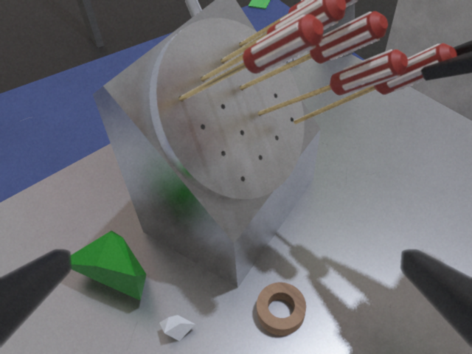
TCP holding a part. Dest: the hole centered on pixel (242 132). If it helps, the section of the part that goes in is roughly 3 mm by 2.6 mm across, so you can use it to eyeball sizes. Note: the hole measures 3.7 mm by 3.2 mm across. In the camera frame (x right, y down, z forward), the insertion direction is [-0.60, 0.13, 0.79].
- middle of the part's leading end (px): [294, 122]
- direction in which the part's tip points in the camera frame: [-0.57, 0.20, 0.80]
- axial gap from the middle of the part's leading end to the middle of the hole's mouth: 11.7 mm
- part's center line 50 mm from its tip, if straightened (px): [355, 103]
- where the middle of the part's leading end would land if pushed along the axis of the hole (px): [282, 126]
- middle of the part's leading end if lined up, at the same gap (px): [253, 128]

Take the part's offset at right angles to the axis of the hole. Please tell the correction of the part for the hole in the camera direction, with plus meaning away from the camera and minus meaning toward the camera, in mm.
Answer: -37.0 mm

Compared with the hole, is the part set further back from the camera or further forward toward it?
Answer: Further back

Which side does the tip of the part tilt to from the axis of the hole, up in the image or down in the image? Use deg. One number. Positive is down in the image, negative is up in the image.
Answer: 4.6

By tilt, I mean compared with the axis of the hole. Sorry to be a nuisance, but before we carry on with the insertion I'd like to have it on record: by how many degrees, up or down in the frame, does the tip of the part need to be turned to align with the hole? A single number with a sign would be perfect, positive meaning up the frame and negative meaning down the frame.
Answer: +4.6°

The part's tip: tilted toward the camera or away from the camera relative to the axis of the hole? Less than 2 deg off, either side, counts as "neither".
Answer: neither

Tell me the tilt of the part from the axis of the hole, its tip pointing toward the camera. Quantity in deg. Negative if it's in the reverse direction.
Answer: -0.6

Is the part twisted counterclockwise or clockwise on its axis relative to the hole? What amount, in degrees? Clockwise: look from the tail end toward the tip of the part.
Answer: Can't tell exactly from this view: somewhere between 56.0 deg clockwise and 9.0 deg counterclockwise. I'd look again from closer, or from another side.
